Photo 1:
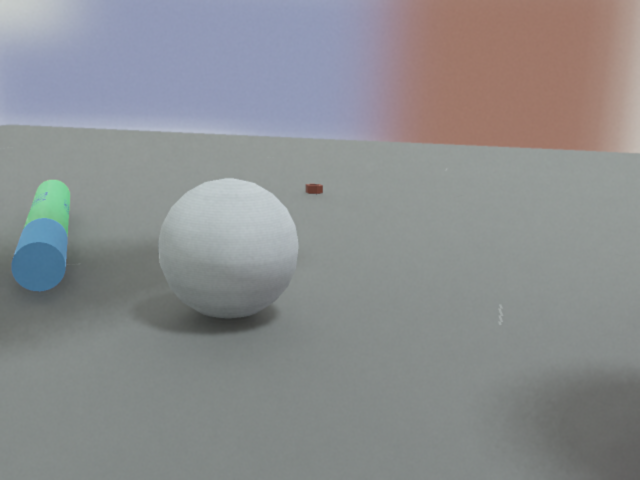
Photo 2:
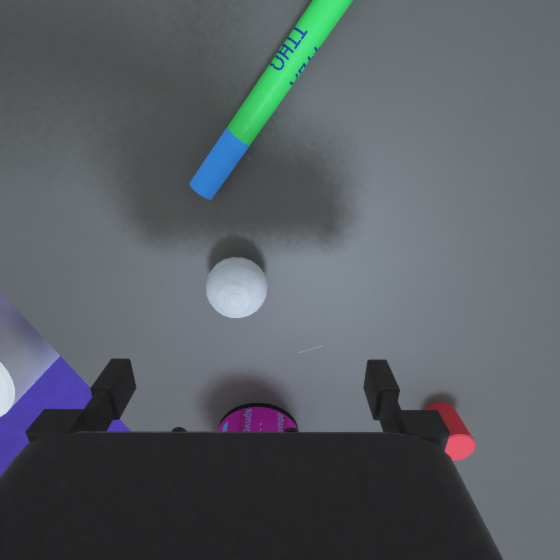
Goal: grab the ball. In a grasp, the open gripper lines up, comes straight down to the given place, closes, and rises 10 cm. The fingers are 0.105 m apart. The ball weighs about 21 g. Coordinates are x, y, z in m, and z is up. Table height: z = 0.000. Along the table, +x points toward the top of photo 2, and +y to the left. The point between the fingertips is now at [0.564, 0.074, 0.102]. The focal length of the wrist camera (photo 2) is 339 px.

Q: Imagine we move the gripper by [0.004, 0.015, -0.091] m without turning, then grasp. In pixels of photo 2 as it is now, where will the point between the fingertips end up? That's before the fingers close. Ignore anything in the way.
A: [238, 281]

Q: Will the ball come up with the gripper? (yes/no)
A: yes
